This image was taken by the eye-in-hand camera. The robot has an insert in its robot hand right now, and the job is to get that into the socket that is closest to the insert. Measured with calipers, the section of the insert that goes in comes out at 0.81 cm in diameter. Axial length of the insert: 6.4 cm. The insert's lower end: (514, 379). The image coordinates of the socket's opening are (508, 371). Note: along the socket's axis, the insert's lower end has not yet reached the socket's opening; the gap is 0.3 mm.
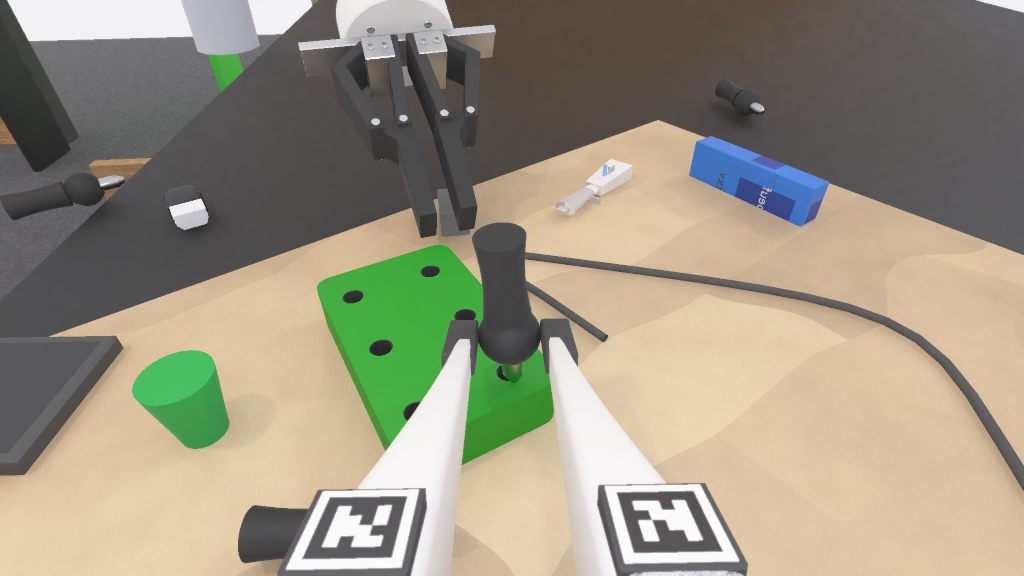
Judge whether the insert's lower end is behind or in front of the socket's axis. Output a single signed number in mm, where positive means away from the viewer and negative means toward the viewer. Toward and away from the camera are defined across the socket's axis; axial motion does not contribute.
-4
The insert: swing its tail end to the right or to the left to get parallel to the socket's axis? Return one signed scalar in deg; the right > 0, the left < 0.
4
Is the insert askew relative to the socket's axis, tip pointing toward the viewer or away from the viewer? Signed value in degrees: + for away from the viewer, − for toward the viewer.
0
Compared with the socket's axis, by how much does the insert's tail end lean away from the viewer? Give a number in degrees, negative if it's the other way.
0
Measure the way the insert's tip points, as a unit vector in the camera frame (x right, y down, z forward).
[0.07, 0.78, 0.62]
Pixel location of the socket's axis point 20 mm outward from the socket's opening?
(508, 333)
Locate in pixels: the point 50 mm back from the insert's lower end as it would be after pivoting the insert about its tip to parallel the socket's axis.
(513, 273)
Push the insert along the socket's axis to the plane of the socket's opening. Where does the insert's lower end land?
(514, 379)
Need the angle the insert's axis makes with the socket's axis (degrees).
4°
